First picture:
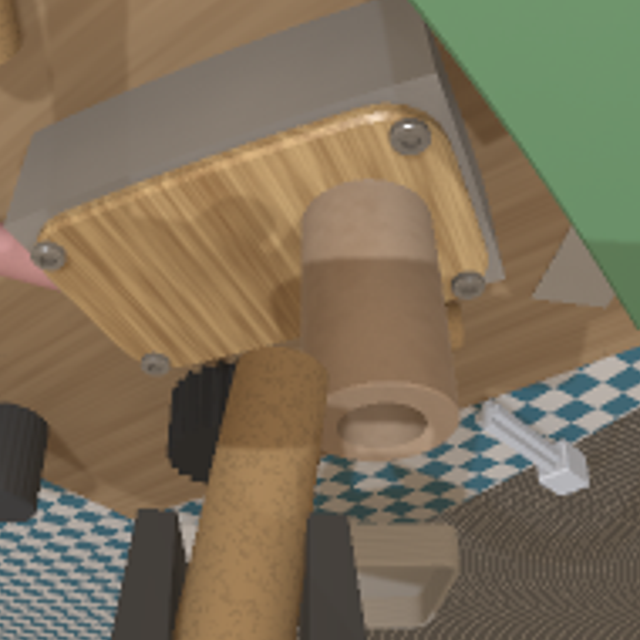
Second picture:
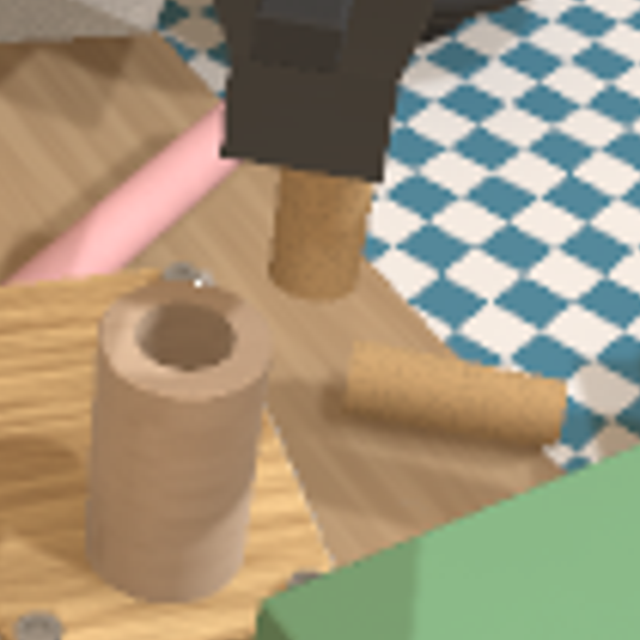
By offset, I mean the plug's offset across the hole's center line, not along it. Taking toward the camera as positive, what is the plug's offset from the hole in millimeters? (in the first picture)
16.7 mm
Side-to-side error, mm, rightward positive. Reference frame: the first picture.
-13.7 mm
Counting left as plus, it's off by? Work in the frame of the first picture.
13.7 mm
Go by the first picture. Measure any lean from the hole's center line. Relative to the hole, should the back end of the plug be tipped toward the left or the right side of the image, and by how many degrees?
Toward the right side, 8 degrees
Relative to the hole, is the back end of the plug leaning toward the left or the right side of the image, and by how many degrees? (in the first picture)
Toward the left side, 8 degrees
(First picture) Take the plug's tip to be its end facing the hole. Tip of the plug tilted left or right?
Right
